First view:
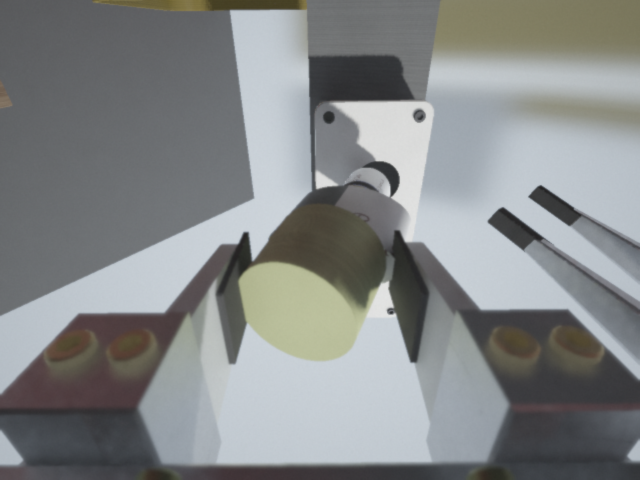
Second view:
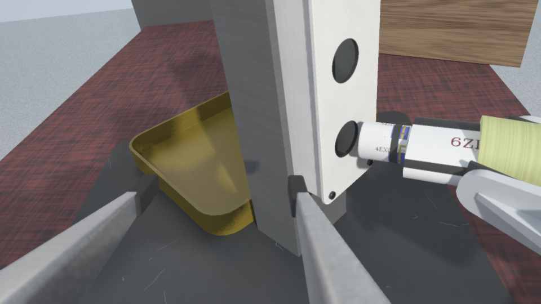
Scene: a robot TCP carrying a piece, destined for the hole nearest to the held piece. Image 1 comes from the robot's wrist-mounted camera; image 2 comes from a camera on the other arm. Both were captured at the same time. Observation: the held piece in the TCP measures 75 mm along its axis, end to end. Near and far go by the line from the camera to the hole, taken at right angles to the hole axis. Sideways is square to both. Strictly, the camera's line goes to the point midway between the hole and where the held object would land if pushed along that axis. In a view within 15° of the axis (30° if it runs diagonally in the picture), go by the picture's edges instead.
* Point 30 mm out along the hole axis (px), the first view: (389, 217)
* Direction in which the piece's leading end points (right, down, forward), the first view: [0.35, -0.52, 0.78]
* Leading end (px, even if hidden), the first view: (368, 188)
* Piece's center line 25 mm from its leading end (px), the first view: (351, 216)
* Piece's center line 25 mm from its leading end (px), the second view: (416, 146)
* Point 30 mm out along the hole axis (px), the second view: (402, 160)
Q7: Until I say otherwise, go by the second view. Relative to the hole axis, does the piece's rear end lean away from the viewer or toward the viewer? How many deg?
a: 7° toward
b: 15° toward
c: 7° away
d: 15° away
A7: d
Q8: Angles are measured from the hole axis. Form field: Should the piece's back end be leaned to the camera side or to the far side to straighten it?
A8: The back end should be leaned 15° to the camera side.
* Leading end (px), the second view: (362, 139)
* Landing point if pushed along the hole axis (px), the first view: (366, 182)
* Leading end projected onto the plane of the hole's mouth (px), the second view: (352, 135)
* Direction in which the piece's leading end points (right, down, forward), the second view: [-0.90, -0.15, 0.41]
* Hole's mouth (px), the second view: (346, 139)
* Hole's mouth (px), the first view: (377, 182)
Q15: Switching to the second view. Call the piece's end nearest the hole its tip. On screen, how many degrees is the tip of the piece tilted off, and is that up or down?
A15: 13°, down
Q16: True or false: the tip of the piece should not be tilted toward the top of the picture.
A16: False
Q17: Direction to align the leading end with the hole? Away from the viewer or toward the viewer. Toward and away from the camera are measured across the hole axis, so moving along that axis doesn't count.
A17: Toward
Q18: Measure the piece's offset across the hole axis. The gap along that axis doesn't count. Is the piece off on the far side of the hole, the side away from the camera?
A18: Yes
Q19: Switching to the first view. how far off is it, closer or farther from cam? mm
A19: closer, 1.9 mm
